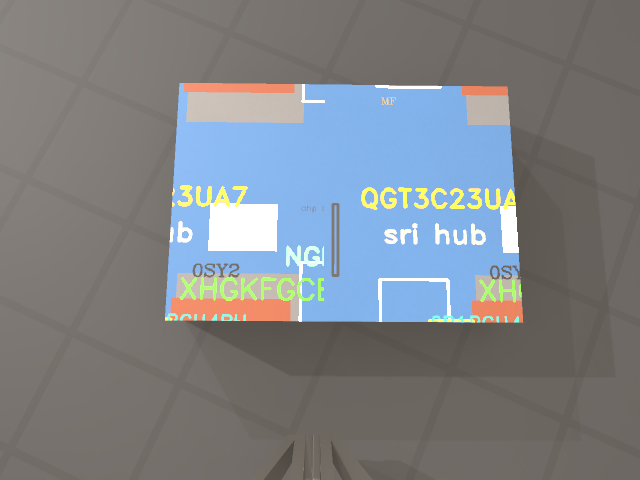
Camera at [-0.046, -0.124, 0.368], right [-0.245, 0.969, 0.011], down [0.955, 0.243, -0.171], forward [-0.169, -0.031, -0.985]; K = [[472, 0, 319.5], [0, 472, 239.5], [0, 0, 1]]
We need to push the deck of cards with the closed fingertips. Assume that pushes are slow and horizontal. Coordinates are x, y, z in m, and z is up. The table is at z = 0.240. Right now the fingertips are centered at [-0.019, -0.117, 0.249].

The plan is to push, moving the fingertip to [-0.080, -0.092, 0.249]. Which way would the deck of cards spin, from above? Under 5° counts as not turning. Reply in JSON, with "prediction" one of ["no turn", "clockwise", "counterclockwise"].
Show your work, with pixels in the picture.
The push goes from [312, 443] to [465, 226].
In the picture, it goes mostly up.
The center of mass is at [342, 206].
The push's line passes right of the center of mass.
Pushing up, right of the center of mass, turns it counterclockwise.
Answer: {"prediction": "counterclockwise"}
